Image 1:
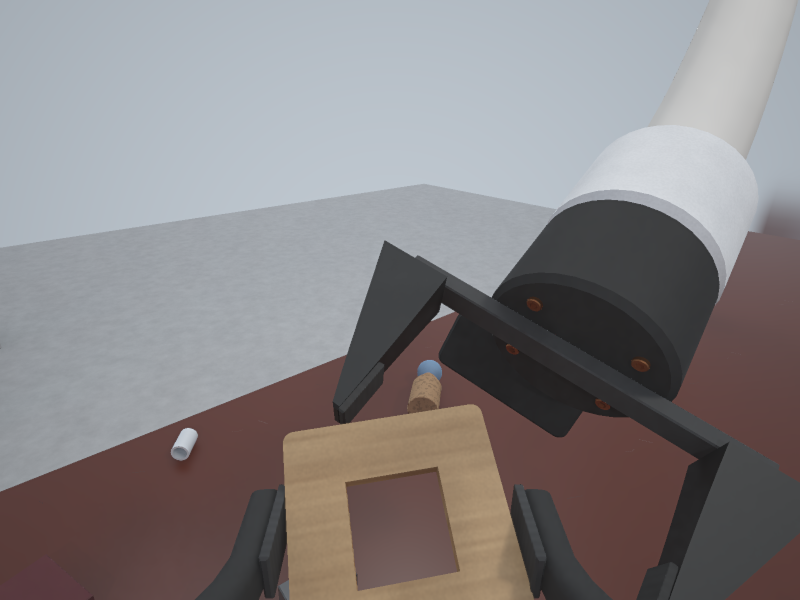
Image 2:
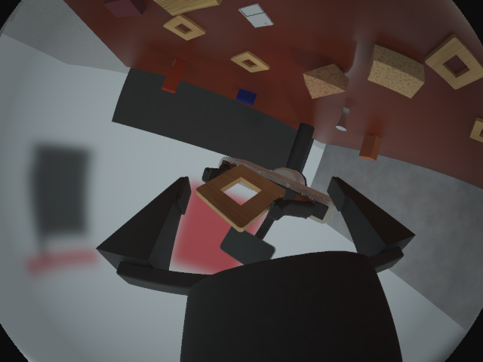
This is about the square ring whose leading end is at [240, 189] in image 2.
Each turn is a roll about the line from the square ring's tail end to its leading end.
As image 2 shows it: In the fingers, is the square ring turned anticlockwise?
No
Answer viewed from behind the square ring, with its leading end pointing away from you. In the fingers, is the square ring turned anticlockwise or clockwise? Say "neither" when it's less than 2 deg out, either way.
Anticlockwise
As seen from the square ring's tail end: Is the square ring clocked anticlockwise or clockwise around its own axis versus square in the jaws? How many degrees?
9 deg anticlockwise
